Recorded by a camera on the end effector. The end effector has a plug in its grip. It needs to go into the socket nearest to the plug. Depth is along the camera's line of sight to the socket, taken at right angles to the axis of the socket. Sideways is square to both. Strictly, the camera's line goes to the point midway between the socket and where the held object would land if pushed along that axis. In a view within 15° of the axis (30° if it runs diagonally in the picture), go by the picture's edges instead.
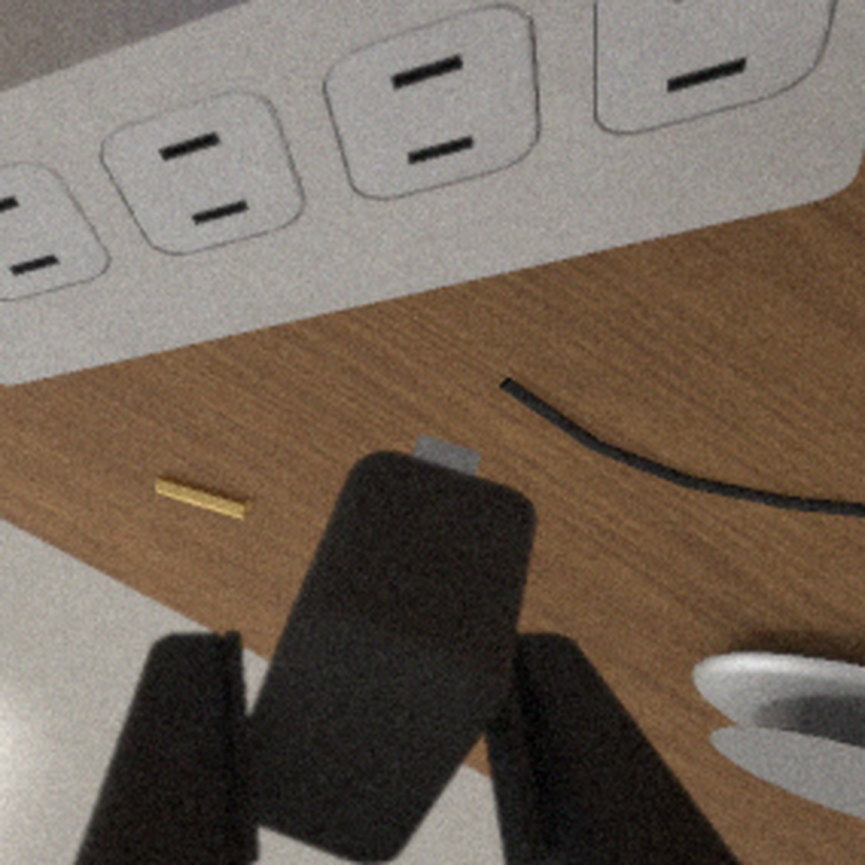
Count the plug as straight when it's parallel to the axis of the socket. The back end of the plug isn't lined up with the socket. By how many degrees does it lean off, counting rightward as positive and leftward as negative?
-10°
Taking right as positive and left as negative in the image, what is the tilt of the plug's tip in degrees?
10°
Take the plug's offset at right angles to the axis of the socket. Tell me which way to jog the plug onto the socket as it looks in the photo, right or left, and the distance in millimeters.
Right, 3.0 millimeters
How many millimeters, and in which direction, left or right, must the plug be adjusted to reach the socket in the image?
3.0 mm, right
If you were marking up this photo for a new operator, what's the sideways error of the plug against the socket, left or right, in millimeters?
Left, 3.0 mm
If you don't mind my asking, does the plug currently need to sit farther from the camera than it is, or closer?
closer
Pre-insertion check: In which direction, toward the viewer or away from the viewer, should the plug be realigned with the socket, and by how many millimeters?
Toward the viewer, 6.1 mm
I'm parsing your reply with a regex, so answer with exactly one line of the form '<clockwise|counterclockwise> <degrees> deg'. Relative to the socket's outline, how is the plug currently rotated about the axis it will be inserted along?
clockwise 26 deg
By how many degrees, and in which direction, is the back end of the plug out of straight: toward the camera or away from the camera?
34°, toward the camera
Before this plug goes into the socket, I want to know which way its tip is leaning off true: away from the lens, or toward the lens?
Away from the lens
